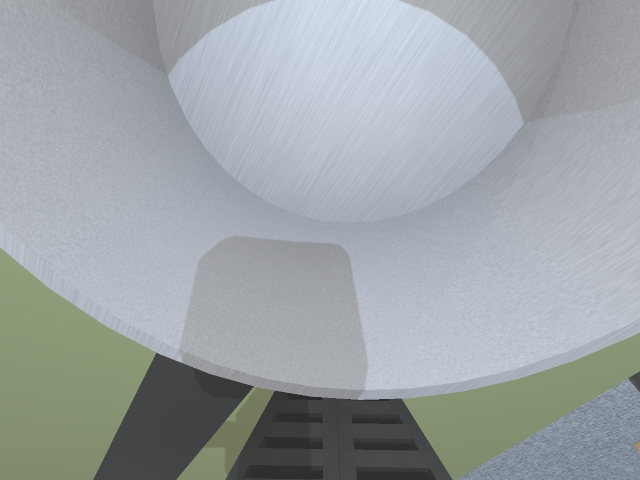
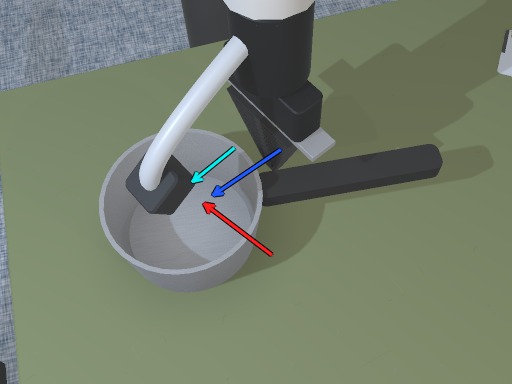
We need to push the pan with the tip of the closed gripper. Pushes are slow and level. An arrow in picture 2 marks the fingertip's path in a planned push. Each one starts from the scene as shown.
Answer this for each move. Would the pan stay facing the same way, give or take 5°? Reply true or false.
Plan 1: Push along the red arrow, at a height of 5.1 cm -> true
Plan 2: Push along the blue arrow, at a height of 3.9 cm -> true
